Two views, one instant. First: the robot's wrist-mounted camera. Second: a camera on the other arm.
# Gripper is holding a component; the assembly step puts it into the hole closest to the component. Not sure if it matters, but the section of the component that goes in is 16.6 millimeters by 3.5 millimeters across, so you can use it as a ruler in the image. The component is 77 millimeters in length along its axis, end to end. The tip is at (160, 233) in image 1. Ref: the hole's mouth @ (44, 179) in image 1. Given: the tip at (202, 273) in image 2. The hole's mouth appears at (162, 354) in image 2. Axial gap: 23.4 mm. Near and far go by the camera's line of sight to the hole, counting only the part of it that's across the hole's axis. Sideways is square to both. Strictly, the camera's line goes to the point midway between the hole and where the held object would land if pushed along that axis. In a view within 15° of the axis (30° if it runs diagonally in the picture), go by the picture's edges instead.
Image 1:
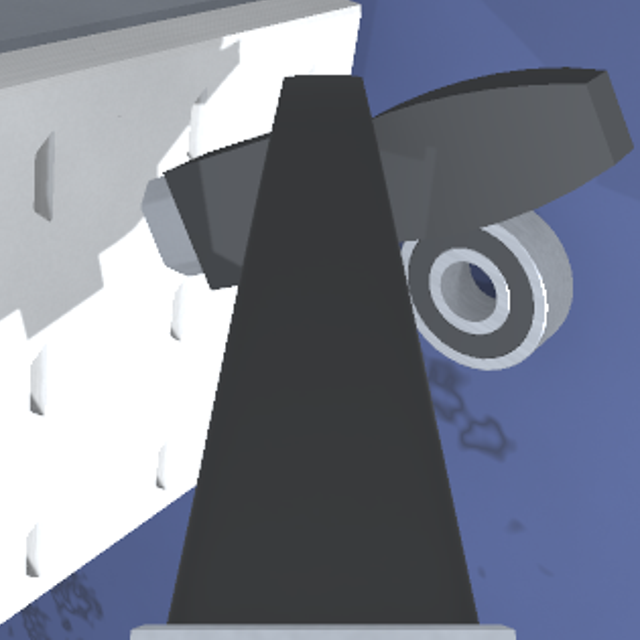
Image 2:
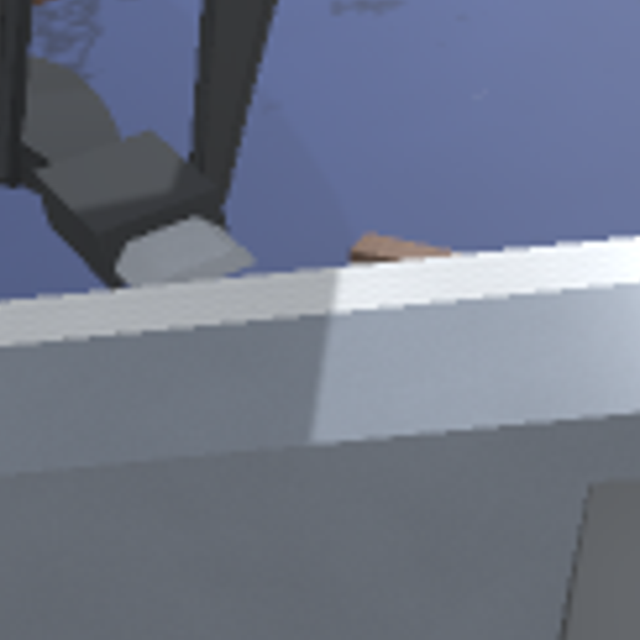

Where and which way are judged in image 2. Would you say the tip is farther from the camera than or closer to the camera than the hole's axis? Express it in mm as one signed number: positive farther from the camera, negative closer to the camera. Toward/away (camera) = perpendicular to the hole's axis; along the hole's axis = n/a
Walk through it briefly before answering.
Image 2: tip at (202, 273), hole at (162, 354)
Image 1: tip at (160, 233), hole at (44, 179)
Let g be the gap along the axis, d the offset away from image 2's camera, and s the offset to the right in image 2
s ≈ 2.4 mm
In image 2 it looks 12.2 mm out along the axis: 0.63 g - 0.78 d + 0.01 s = 12.2
In image 1 it looks 19.3 mm out along the axis: 0.72 g + 0.28 d + 0.63 s = 19.3
Solving: g = 23.4 mm, d = 3.3 mm
Answer: 3.3
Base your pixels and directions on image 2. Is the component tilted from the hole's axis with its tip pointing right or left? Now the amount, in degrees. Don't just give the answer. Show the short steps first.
Tip at (202, 273)
50 mm back along its center line: (59, 139)
If it were straight, that would be at (246, 90)
The difference has a component of 170.4 px left
At about 6.69 px/mm, that's 170.4 / 6.69 = 25.5 mm
Its tail end leans asin(25.5 / 50) = 31° that way, so its tip points right
Answer: Right, 31°
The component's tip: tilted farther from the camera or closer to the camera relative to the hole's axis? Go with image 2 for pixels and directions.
Closer
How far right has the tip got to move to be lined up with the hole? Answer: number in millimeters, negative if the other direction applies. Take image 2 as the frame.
-2.4
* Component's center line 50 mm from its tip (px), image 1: (410, 168)
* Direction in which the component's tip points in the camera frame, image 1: [-0.73, 0.21, 0.65]
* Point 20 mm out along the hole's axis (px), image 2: (185, 264)
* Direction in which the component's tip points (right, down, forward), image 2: [0.60, 0.49, -0.64]
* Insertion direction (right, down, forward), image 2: [0.04, 0.67, -0.74]
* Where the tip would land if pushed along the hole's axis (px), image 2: (176, 378)
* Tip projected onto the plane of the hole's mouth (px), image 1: (63, 177)
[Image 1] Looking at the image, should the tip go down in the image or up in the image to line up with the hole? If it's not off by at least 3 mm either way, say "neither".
neither
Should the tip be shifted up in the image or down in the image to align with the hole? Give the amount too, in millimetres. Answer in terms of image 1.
Down, 2.0 mm
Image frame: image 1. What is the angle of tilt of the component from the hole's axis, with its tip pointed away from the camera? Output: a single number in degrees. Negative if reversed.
24
